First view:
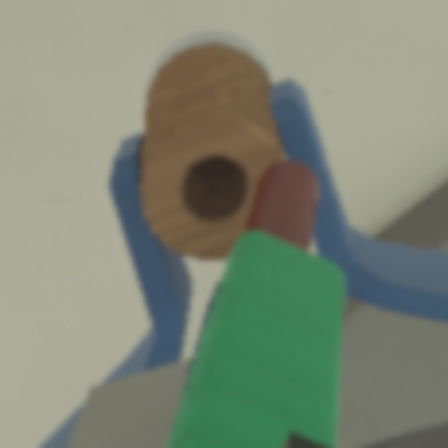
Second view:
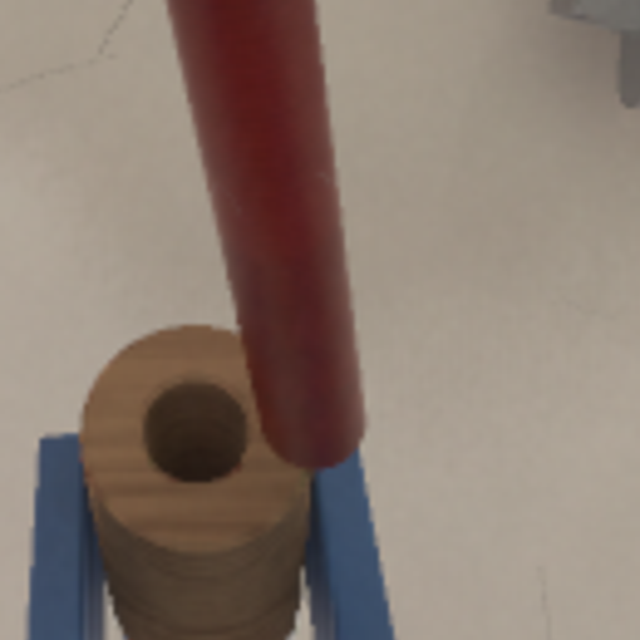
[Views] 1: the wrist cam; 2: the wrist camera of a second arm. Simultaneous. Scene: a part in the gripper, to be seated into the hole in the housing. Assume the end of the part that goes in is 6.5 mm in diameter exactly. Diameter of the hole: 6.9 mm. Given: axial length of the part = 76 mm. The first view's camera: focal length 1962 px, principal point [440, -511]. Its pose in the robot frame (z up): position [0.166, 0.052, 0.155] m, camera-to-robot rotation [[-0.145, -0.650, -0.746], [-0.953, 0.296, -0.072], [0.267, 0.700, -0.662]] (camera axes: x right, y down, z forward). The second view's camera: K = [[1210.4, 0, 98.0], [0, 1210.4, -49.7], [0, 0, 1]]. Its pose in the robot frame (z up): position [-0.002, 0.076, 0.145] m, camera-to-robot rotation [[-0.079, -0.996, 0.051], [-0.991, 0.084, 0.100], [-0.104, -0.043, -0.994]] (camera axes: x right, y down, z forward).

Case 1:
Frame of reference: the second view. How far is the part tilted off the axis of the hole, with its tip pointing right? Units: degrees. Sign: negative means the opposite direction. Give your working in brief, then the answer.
Tip at [313, 422]
30 mm back along its center line: [255, 84]
If it were straight, that would be at [337, 109]
The difference has a component of 82.1 px left
At about 22.06 px/mm, that's 82.1 / 22.06 = 3.7 mm
Its rear end leans asin(3.7 / 30) = 7° that way, so its tip points right
Answer: 7

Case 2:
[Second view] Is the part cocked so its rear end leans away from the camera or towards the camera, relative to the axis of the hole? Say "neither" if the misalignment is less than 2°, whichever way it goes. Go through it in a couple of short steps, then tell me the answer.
If it were straight, the part would be seen about 26° from end-on
It's seen about 30° from end-on
Its rear end leans 30 - 26 = 4° away from the camera, so its tip points towards the camera
Answer: Away

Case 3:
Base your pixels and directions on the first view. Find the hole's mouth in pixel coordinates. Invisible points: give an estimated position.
[215, 190]

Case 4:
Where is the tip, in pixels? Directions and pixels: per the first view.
[288, 189]

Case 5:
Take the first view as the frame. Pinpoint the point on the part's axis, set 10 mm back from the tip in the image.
[280, 226]

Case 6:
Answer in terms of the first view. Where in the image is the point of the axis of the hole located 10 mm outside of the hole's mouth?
[217, 228]

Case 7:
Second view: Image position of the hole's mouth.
[195, 427]

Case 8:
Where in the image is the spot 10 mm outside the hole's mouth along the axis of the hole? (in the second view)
[190, 348]

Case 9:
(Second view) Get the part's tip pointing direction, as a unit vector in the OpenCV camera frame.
[0.20, 0.76, 0.61]

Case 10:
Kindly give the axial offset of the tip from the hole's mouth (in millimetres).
3.1

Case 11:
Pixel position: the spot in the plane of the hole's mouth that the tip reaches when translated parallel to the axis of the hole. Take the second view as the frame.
[311, 445]

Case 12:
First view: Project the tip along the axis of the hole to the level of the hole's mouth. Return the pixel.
[286, 178]

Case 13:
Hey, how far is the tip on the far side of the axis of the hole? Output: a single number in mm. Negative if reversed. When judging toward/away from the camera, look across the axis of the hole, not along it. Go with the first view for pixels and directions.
-0.2

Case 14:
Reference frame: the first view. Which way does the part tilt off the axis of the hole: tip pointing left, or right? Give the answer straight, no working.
Right

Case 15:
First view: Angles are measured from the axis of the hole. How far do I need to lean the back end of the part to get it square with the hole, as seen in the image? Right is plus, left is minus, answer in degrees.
7°
